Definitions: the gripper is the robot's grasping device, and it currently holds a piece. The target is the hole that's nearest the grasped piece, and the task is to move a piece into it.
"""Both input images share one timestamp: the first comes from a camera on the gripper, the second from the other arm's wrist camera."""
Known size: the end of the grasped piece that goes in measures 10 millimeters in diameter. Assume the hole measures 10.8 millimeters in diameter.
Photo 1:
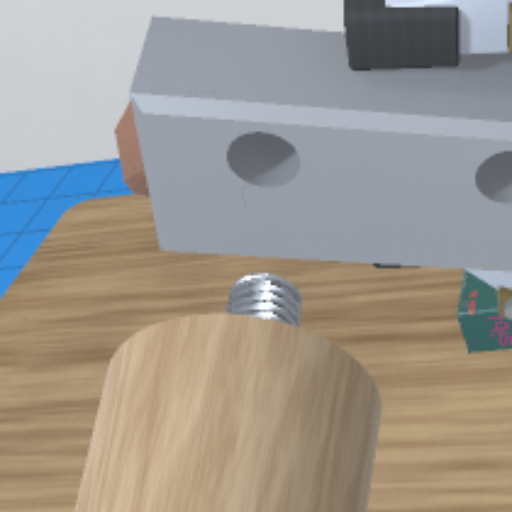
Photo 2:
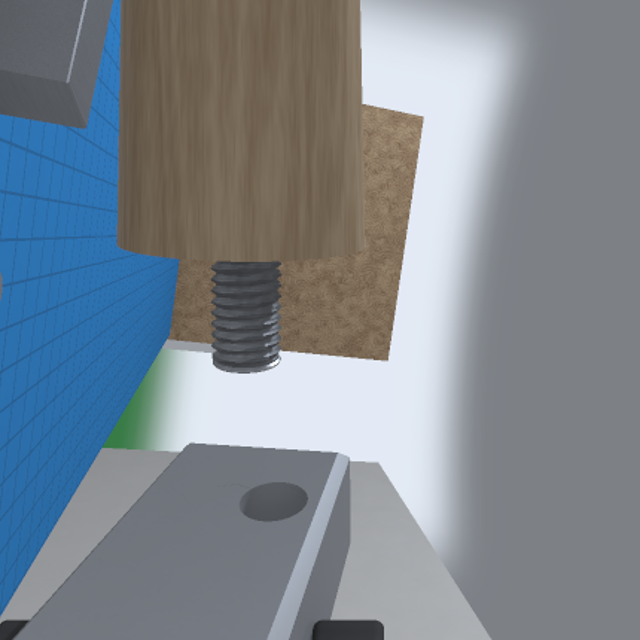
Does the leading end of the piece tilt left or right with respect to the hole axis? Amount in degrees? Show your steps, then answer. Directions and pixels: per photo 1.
Leading end at (266,296)
30 mm back along its center line: (230,488)
If it were straight, that would be at (240,493)
The difference has a component of 10.7 px left
At about 8.83 px/mm, that's 10.7 / 8.83 = 1.2 mm
Its tail end leans asin(1.2 / 30) = 2° that way, so its leading end points right
Answer: 2° right

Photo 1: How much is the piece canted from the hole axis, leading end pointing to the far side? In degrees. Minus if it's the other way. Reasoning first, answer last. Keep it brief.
Leading end at (266,296)
30 mm back along its center line: (230,488)
If it were straight, that would be at (240,493)
The difference has a component of 3.3 px to the near side
At about 4.14 px/mm, that's 3.3 / 4.14 = 0.8 mm
Its tail end leans asin(0.8 / 30) = 2° that way, so its leading end points to the far side
Answer: 2

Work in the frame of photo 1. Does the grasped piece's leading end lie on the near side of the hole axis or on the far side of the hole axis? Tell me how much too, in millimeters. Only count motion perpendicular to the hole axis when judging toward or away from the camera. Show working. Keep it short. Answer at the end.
Photo 1: leading end at (266,296), hole at (263,160)
Photo 2: leading end at (246,362), hole at (273,500)
Let g be the gap along the axis, d the offset away from photo 1's camera, and s the offset to the right in photo 1
s ≈ 3.1 mm
In photo 1 it looks 17.8 mm out along the axis: 0.68 g + 0.73 d - 0.01 s = 17.8
In photo 2 it looks -3.1 mm across the axis (right is positive): -0.9 d - 0.45 s = -3.1
Solving: g = 24.2 mm, d = 1.9 mm
Answer: 1.9 mm to the far side

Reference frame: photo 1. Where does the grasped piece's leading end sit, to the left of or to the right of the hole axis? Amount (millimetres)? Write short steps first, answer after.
Leading end at (266,296), hole at (263,160)
Gap along the axis ≈ 24.1 mm
Pushed straight in, it lands at (283,173)
Its miss has a component of 21.3 px right
Scale that way ≈ 6.88 px/mm
Offset = 21.3 / 6.88 = 3.1 mm
Answer: 3.1 mm right
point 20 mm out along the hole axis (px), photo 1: (248,260)
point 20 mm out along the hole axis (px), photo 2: (269,382)
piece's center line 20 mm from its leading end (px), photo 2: (246,225)
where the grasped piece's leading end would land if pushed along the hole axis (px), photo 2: (253,510)

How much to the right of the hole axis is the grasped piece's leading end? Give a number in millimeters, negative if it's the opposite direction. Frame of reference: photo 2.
-3.1
